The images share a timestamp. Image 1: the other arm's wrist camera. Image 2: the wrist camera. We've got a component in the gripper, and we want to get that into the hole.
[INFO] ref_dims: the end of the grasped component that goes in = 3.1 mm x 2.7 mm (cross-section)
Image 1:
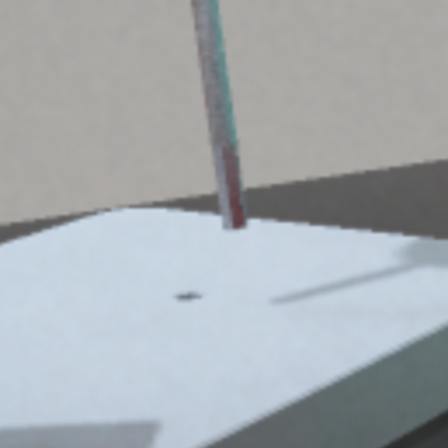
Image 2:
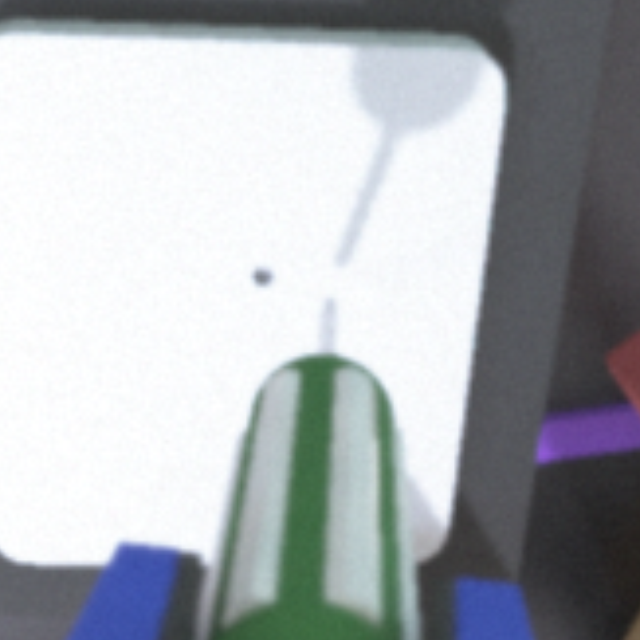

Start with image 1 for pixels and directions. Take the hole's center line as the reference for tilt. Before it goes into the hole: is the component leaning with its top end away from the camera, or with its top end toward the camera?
away
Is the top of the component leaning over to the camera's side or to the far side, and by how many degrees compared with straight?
To the far side, 9.1 degrees.
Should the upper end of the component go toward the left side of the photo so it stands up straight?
No
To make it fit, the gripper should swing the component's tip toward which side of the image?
Left
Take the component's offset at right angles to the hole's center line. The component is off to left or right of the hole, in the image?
Right
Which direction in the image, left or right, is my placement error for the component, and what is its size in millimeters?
Right, 6.3 mm
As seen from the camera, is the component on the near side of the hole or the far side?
near
